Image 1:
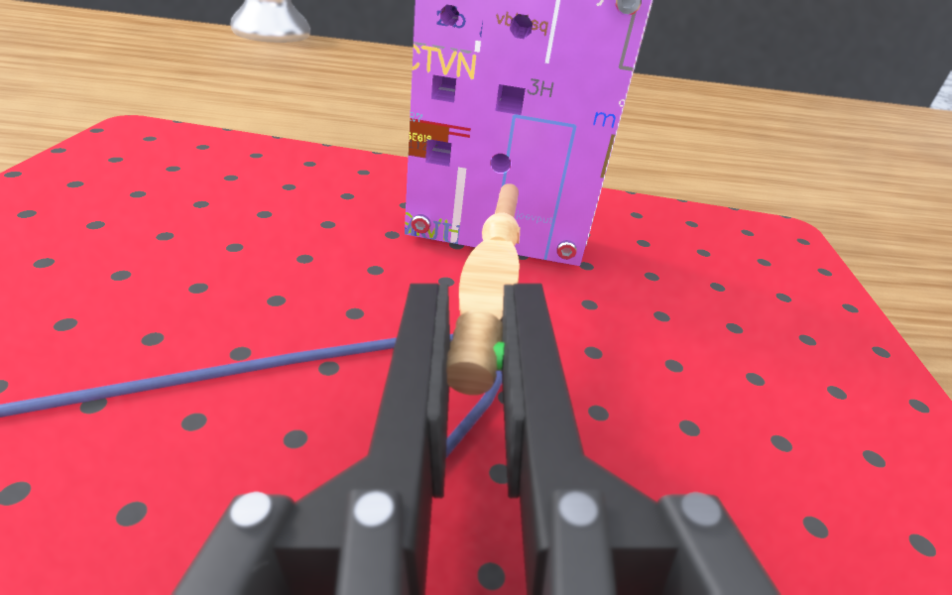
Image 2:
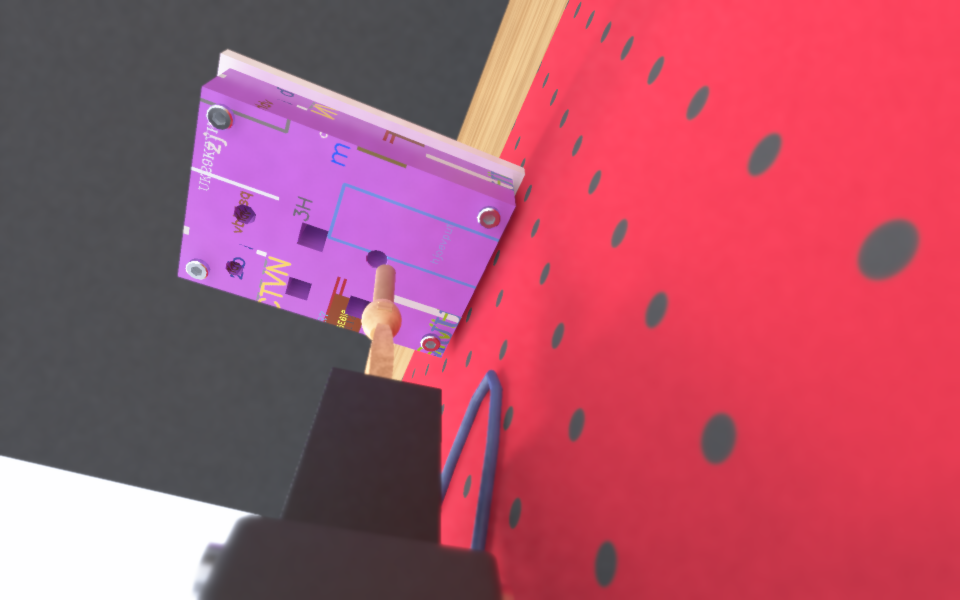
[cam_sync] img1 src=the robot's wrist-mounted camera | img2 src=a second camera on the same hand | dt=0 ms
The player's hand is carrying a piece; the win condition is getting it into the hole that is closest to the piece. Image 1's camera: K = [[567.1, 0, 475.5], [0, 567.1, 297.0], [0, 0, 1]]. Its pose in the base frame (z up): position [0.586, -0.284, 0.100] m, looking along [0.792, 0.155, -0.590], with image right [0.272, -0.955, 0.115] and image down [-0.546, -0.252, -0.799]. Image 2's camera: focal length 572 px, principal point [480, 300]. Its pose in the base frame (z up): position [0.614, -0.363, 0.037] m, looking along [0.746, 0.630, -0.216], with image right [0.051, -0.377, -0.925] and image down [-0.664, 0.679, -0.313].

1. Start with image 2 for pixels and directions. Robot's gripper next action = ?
Swing the piece's rear end 5° left, pivoting on its leading end. Shift the piece 3.3 mm left and 4.2 mm away from the camera. Then guide it straight in.
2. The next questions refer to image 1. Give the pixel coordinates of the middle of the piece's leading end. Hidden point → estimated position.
[509, 191]
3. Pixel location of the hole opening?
[500, 163]
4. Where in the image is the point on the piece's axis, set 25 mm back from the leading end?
[498, 241]
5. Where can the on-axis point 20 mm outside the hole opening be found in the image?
[491, 191]
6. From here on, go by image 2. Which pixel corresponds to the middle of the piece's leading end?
[385, 272]
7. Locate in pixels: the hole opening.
[376, 259]
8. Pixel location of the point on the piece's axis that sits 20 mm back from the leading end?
[382, 317]
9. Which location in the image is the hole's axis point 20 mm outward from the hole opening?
[365, 298]
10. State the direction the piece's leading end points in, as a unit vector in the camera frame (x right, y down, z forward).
[-0.08, -0.60, 0.80]
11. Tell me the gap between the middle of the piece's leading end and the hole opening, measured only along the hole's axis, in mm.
11.5 mm
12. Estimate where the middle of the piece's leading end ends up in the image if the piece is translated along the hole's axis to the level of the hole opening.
[391, 250]
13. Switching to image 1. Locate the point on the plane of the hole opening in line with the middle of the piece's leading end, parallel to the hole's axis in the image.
[513, 175]
